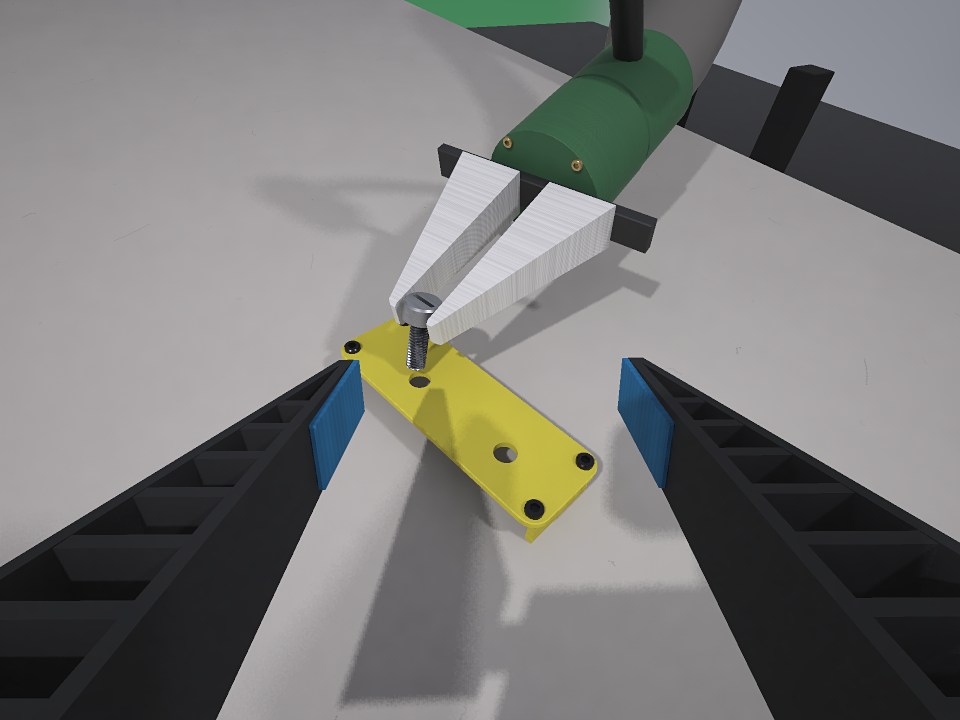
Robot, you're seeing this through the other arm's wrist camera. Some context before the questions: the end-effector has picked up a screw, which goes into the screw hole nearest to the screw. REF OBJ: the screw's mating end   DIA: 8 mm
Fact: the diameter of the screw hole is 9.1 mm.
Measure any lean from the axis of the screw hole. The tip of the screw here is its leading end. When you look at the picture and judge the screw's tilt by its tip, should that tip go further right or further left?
The tip should go further right.

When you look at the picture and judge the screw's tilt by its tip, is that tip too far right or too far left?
The tip is too far left.

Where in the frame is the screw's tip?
[415, 365]

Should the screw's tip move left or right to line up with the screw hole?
right

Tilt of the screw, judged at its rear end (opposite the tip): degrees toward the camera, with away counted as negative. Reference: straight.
-9°

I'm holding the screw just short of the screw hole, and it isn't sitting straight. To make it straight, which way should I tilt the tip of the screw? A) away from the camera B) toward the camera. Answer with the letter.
A

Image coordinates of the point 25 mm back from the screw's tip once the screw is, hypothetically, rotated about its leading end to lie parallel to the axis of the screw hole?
[414, 317]

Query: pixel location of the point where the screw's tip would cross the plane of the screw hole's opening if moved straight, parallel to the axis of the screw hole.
[415, 373]

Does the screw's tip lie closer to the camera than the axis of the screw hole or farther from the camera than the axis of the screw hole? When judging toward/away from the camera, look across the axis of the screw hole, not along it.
farther

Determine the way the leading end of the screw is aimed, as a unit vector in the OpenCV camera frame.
[-0.18, 0.81, 0.56]

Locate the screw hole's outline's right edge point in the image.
[431, 379]

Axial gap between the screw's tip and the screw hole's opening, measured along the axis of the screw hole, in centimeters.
0.49 cm

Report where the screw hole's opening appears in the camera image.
[419, 379]
